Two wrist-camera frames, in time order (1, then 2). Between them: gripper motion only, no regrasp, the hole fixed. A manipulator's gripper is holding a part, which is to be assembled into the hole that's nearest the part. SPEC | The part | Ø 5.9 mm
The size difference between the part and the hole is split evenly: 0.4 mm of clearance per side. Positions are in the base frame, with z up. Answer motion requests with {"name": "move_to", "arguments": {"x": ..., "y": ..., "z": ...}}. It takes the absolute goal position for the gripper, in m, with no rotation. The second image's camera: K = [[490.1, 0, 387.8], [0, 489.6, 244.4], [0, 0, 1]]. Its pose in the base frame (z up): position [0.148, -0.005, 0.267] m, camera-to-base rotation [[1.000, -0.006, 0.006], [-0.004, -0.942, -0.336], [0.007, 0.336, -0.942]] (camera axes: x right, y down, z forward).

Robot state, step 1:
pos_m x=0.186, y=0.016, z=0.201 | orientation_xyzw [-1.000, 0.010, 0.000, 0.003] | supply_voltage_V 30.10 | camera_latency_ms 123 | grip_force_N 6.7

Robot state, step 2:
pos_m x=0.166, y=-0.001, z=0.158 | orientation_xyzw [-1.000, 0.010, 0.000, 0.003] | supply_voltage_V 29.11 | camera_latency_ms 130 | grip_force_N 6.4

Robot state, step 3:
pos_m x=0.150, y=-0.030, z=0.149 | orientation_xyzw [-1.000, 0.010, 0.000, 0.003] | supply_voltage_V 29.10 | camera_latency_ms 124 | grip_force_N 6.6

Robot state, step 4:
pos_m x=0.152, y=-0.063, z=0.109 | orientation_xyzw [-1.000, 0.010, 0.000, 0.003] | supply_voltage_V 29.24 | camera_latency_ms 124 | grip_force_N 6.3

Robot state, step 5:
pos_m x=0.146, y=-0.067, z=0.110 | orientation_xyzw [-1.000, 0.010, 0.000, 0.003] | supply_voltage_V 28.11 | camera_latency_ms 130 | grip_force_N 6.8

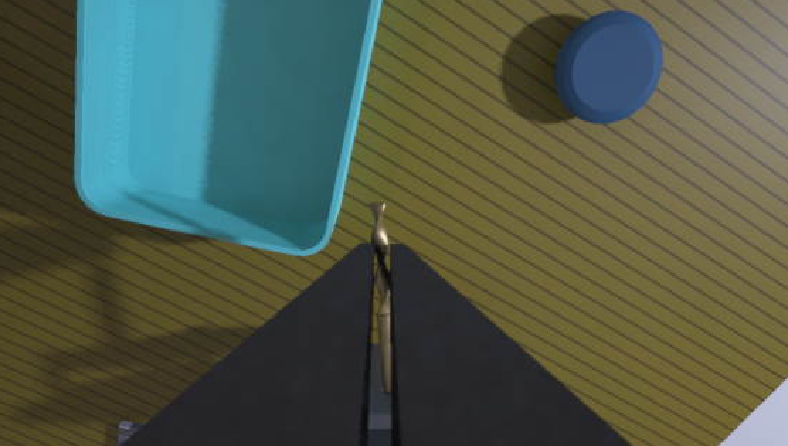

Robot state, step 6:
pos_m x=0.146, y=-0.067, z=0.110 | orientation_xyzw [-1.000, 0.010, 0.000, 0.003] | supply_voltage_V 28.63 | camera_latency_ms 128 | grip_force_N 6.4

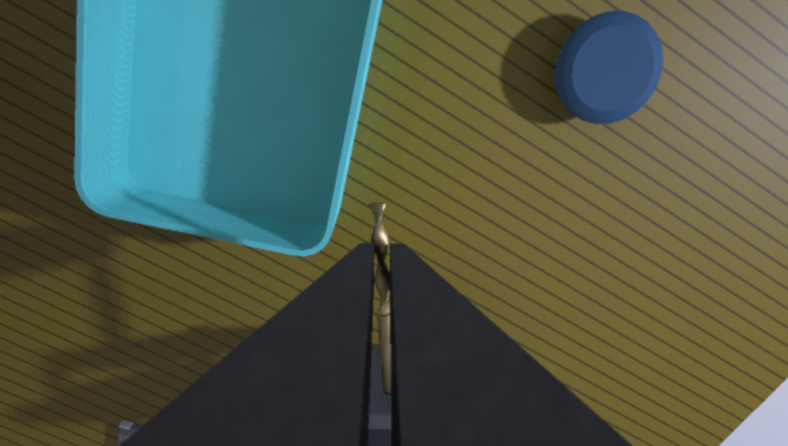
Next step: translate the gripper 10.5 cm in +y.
{"name": "move_to", "arguments": {"x": 0.146, "y": 0.038, "z": 0.110}}
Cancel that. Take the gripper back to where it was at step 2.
{"name": "move_to", "arguments": {"x": 0.166, "y": -0.001, "z": 0.158}}
